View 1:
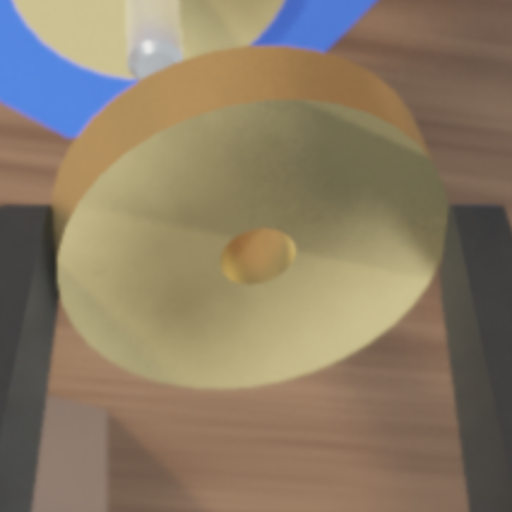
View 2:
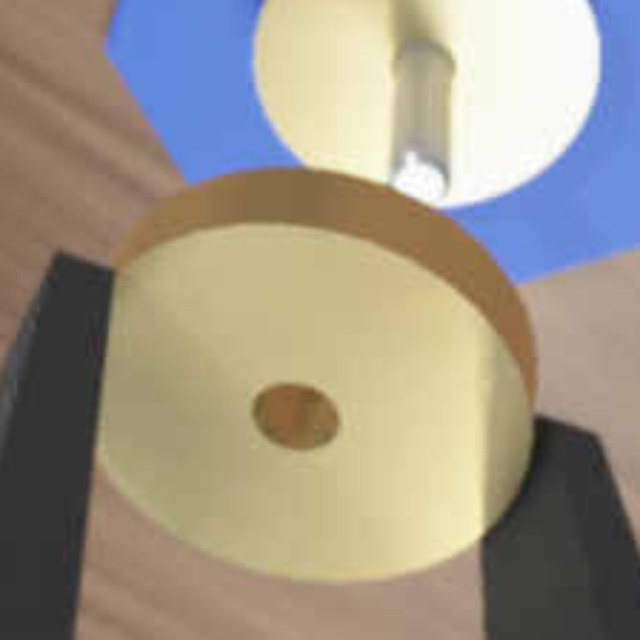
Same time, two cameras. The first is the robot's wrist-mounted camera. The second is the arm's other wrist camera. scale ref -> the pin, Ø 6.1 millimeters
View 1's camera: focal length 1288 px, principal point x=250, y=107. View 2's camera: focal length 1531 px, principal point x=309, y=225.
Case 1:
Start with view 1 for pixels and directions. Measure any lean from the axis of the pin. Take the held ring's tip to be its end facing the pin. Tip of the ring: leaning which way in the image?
Left

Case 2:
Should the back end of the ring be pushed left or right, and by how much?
Left, 6°

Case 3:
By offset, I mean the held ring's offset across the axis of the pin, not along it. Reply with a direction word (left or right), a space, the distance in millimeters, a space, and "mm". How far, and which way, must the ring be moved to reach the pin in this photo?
left 7.5 mm

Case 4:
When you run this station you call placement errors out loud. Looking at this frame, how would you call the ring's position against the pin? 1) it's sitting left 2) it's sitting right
2

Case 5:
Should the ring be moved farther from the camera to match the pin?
Yes

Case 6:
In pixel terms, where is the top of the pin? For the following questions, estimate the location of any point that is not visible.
x=155, y=67

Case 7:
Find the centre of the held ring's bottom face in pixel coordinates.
x=241, y=197

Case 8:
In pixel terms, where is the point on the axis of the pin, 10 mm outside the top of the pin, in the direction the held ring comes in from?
x=158, y=126

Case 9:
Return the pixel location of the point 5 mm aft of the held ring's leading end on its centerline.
x=251, y=234

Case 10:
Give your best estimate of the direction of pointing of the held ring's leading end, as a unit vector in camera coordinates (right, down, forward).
[-0.19, -0.61, 0.77]

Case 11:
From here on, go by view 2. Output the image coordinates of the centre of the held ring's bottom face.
x=313, y=351

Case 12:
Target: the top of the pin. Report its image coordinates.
x=419, y=185

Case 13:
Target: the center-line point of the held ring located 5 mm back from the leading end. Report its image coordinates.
x=302, y=392

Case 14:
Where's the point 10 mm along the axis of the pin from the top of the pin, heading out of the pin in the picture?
x=416, y=252

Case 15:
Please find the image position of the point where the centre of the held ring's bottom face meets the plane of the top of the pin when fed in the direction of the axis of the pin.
x=334, y=174

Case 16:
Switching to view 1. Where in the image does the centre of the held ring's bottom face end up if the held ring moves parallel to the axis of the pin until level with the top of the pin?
x=222, y=44
